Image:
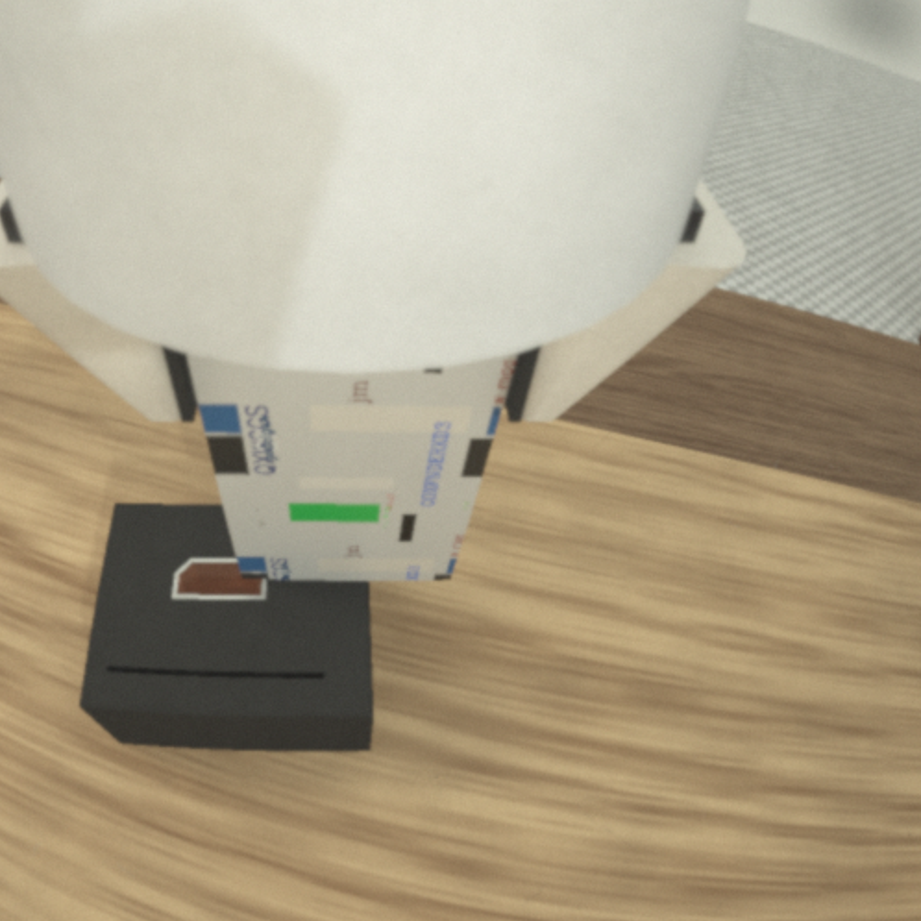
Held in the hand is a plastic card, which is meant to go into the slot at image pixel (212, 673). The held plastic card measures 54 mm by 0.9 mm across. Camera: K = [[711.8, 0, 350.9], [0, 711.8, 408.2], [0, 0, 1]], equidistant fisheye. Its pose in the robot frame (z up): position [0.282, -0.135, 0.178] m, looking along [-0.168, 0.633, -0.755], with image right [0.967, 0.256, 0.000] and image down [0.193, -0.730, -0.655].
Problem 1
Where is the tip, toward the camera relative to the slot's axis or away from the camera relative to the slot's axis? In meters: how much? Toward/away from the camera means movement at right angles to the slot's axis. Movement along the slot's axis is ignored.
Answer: Away, 0.0182 m

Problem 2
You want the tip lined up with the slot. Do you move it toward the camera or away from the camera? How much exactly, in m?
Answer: Toward, 0.0182 m

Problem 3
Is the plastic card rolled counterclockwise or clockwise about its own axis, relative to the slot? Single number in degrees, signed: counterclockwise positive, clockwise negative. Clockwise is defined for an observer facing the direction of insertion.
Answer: -1

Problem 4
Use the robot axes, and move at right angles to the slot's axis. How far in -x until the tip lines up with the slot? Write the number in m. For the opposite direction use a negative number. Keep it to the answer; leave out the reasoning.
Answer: 0.0246

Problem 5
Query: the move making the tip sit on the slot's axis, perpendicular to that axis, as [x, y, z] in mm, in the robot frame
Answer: [-24.6, -34.2, 0.0]

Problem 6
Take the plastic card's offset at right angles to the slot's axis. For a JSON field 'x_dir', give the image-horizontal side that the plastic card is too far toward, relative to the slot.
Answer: right

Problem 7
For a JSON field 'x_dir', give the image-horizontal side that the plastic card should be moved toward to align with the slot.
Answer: left

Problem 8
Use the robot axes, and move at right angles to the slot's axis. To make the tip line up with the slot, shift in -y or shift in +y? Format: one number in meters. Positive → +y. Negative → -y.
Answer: -0.0342

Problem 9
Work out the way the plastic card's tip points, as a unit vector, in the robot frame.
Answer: [-0.03, 0.03, -1.00]

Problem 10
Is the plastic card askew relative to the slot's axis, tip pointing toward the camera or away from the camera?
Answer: Away

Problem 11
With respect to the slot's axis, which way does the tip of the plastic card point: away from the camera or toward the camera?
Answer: Away

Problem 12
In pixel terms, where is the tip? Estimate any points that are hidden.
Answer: (346, 579)

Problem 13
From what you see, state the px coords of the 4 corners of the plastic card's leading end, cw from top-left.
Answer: (247, 575), (444, 577), (444, 580), (247, 578)

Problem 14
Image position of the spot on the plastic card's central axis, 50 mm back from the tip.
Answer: (349, 472)

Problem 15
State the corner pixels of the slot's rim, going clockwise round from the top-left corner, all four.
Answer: (109, 665), (321, 672), (321, 678), (108, 671)

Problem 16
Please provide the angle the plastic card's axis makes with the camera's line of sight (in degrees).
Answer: 25 deg

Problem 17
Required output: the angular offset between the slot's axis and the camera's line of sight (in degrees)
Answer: 22 deg

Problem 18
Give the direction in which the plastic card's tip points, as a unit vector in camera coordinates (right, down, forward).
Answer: [-0.02, 0.63, 0.78]

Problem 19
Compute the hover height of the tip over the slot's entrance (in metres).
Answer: 0.0006 m

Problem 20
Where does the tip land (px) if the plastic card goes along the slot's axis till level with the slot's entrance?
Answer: (346, 580)
